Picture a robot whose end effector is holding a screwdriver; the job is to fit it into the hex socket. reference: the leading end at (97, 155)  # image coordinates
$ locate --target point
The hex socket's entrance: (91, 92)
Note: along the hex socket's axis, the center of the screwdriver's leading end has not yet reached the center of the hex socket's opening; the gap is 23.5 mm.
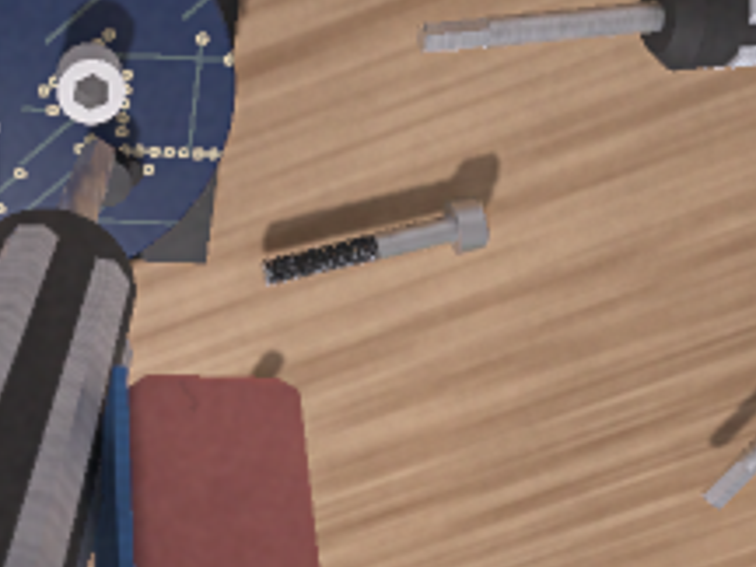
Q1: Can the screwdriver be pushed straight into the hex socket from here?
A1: No. Tilt the screwdriver's tail end 9.1 degrees right and 5.9 degrees farther from the camera, pivoting on its leading end. Move the screwdriver 0.7 mm farther from the camera. Then push it straight in.
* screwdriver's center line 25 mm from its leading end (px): (71, 229)
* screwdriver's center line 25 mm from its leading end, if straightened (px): (109, 246)
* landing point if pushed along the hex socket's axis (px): (89, 87)
